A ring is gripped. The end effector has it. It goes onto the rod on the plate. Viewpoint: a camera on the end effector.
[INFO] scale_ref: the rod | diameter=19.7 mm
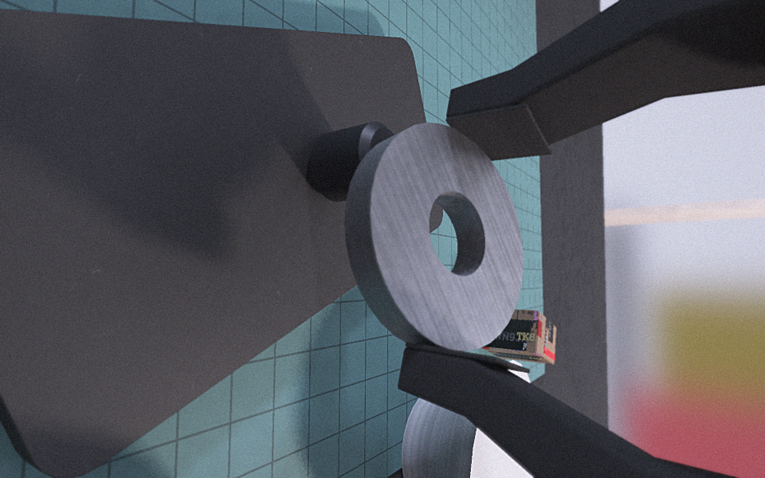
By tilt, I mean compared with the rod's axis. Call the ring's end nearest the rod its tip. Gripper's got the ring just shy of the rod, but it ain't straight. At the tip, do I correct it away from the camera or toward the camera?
Toward

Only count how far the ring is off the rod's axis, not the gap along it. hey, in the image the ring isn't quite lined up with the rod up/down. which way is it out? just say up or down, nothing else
down

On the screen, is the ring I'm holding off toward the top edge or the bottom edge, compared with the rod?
bottom

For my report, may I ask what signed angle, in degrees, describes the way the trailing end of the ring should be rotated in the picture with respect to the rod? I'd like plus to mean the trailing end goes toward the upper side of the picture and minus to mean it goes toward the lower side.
-10°
